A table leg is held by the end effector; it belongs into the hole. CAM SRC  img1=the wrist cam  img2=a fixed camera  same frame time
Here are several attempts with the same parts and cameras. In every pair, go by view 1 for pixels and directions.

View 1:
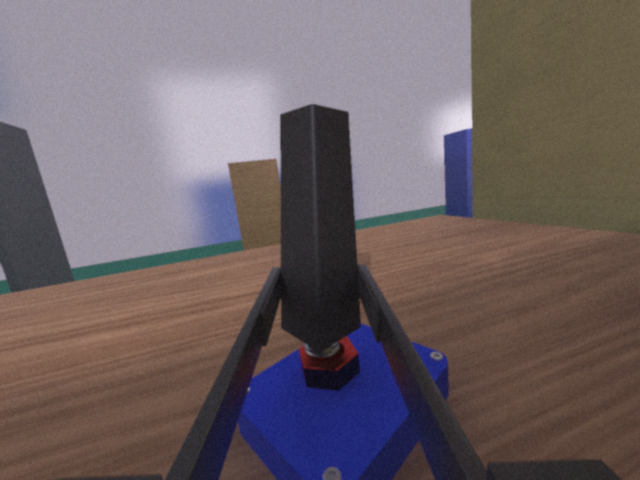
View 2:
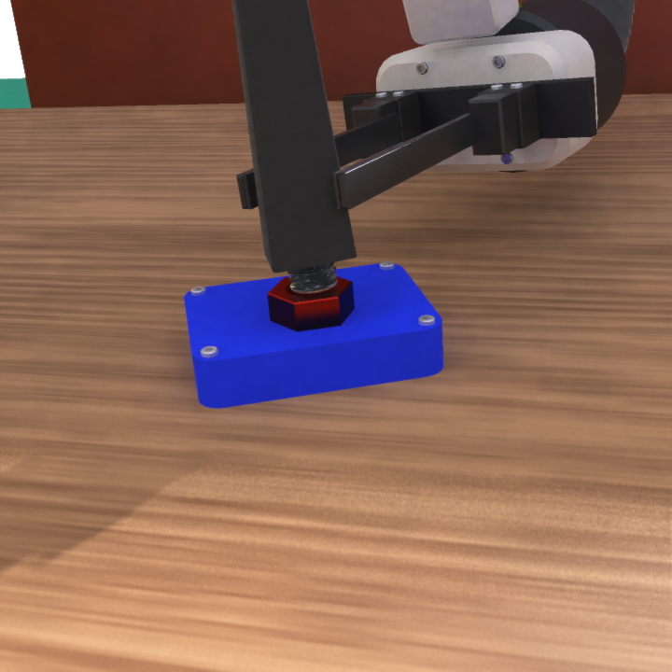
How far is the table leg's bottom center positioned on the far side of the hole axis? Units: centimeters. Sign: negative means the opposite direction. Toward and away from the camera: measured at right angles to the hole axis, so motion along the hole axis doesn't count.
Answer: +0.12
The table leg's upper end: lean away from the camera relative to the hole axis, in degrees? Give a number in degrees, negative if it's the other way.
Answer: -1

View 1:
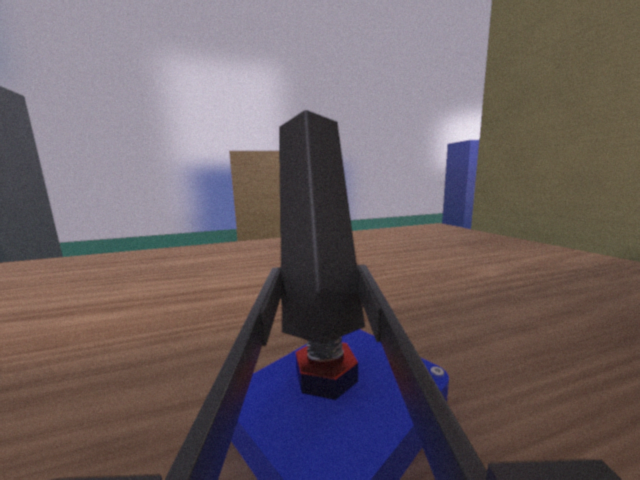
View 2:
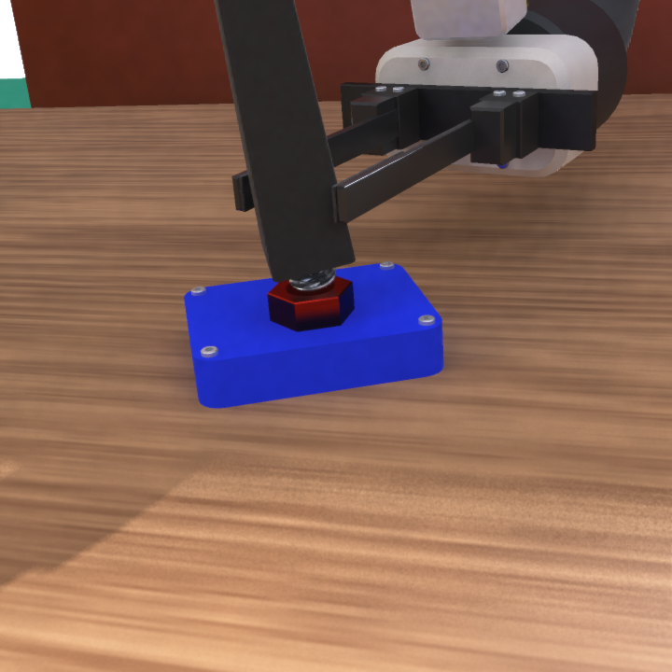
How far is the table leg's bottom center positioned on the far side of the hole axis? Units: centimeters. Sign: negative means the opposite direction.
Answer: -0.18
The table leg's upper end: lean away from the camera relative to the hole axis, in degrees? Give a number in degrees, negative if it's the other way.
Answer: +14

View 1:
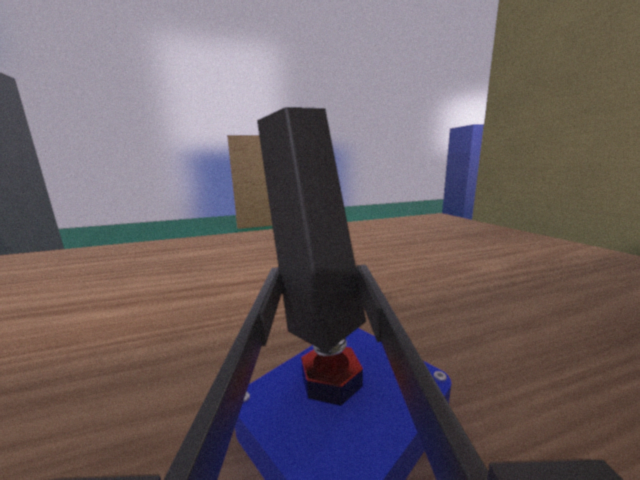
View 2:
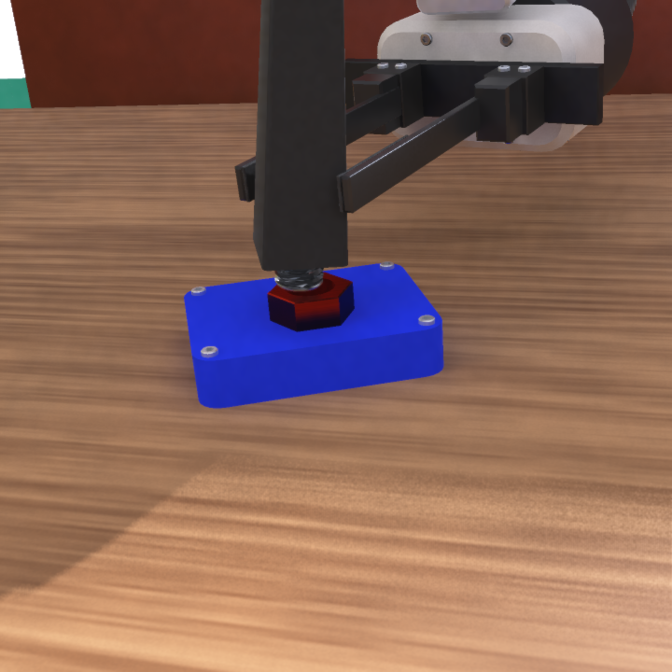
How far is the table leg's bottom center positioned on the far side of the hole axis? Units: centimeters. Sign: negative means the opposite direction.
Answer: +0.59
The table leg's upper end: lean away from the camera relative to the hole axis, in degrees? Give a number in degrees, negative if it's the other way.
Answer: +1

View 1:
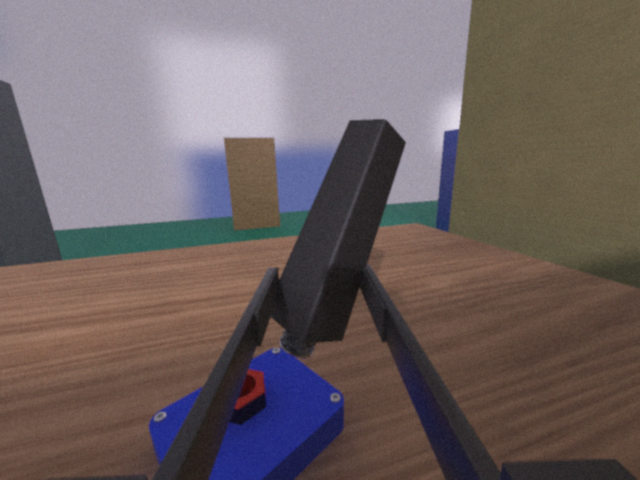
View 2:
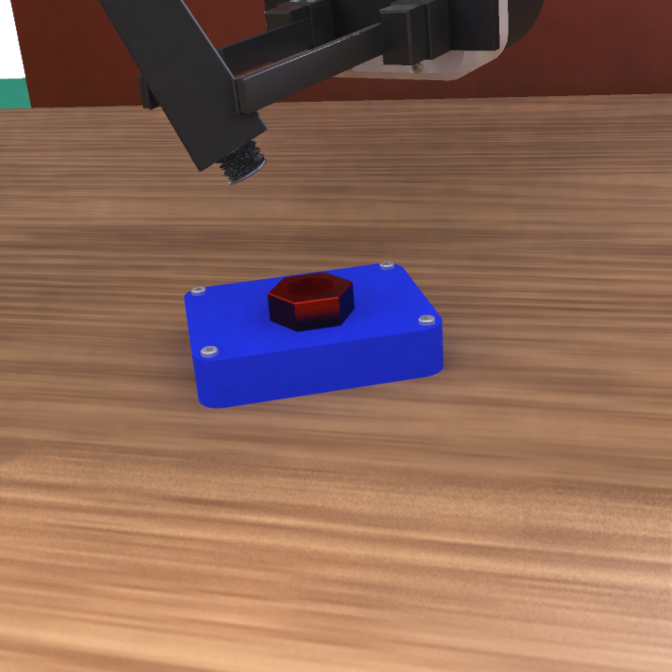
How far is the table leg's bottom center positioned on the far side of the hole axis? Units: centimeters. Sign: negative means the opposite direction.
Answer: -2.15
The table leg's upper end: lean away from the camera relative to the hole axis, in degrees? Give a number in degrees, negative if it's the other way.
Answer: +8
